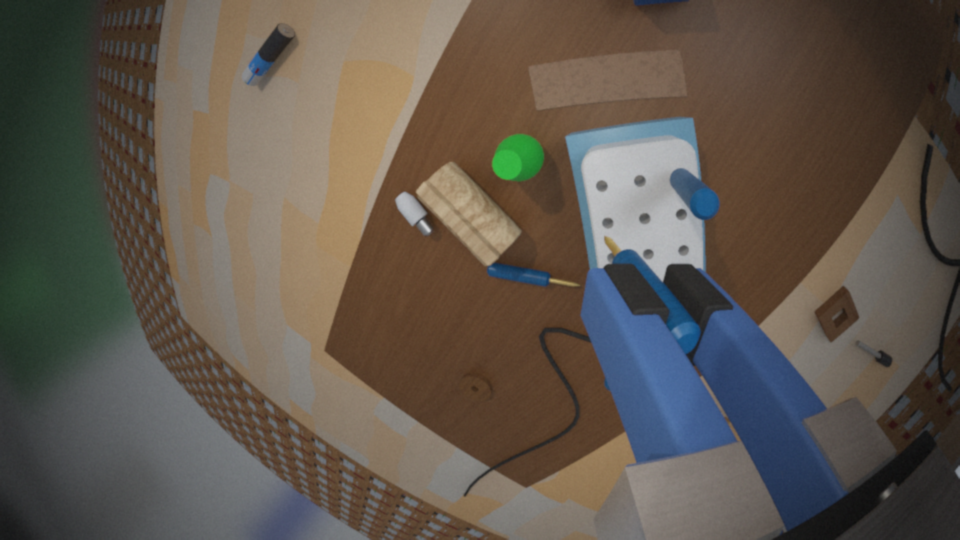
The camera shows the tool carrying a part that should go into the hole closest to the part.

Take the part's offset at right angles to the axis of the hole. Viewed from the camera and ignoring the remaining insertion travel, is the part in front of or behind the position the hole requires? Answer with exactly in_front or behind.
in_front
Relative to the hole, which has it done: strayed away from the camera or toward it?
toward
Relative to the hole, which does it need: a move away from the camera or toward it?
away
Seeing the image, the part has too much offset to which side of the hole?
The left
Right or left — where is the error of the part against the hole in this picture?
Left
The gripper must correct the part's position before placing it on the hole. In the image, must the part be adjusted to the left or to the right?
To the right
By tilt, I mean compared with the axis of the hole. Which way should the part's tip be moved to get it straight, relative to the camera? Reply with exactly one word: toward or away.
away
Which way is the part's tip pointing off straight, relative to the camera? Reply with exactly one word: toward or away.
toward
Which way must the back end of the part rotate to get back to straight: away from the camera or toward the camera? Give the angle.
Toward the camera, 3°
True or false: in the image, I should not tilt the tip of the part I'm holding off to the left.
True
